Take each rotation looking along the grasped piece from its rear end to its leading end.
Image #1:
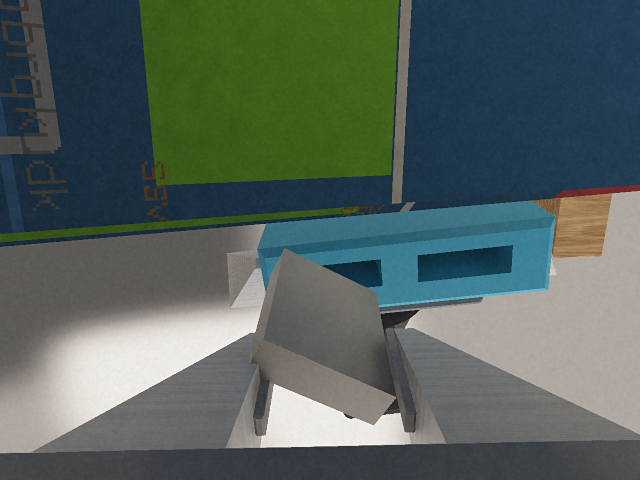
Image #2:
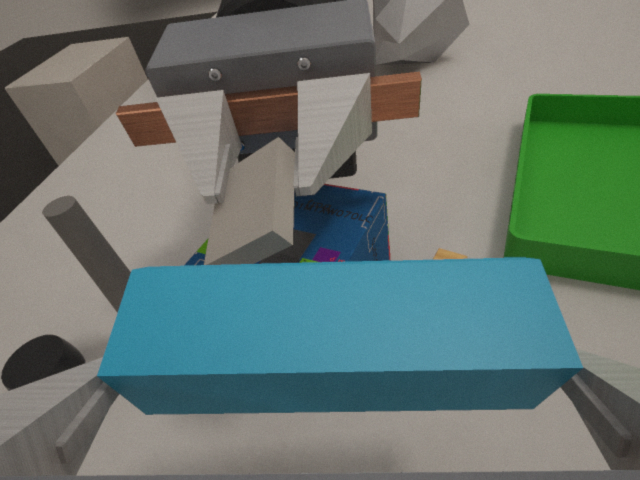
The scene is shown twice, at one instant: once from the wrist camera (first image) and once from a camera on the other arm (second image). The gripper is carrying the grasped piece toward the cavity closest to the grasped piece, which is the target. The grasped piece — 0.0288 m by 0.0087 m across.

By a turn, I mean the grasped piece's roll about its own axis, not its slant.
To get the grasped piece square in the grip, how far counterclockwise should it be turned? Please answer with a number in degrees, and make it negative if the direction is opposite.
30
